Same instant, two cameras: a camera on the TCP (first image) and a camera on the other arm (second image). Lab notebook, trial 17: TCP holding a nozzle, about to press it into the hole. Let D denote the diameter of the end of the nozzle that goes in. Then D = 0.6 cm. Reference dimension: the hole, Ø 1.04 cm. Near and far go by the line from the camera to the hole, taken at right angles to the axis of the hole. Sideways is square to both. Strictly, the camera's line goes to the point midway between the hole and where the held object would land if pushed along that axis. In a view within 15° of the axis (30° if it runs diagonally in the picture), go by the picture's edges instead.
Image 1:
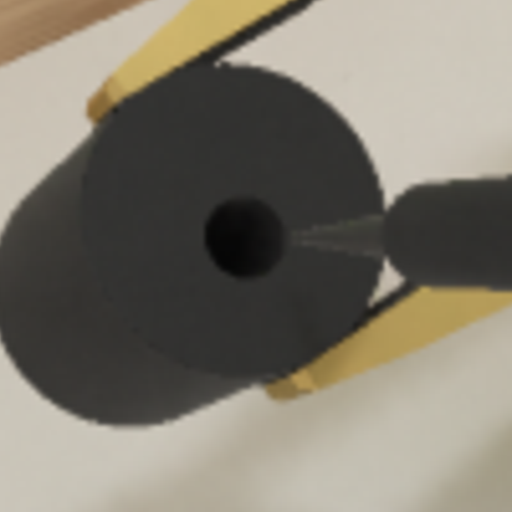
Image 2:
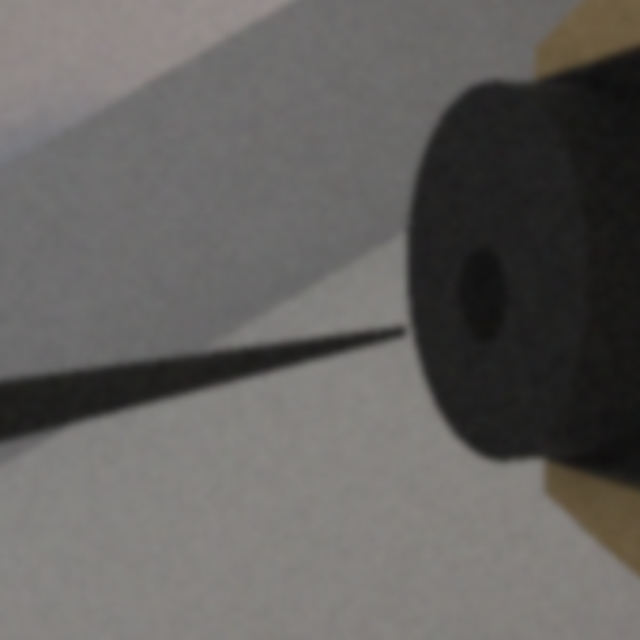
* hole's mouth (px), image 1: (245, 237)
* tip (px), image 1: (295, 238)
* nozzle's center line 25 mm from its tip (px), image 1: (369, 236)
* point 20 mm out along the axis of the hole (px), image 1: (304, 200)
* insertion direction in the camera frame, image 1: [-0.47, 0.27, 0.84]
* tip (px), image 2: (405, 330)
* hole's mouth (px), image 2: (482, 295)
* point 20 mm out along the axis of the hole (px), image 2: (300, 302)
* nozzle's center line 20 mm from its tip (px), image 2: (205, 370)
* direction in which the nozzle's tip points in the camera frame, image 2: [0.92, -0.16, 0.36]
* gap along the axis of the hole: 9.5 mm
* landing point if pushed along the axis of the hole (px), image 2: (488, 326)
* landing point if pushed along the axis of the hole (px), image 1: (268, 254)
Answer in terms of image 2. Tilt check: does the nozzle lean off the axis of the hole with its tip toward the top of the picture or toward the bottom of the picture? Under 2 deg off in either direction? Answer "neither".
up
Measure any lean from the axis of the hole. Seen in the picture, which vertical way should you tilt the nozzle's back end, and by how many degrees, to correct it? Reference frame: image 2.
Up, 8°
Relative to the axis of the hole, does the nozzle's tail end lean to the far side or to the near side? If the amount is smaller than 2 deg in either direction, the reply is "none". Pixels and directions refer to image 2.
far side
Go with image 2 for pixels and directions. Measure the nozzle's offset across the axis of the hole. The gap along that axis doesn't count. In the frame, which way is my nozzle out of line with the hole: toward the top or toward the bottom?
bottom
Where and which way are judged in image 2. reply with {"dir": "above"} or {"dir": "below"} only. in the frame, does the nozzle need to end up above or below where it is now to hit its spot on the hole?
{"dir": "above"}
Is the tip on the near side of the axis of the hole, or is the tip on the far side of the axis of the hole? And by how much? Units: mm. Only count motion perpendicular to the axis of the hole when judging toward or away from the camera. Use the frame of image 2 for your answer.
1.2 mm to the near side
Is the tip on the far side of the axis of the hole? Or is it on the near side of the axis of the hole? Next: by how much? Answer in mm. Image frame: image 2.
1.2 mm to the near side
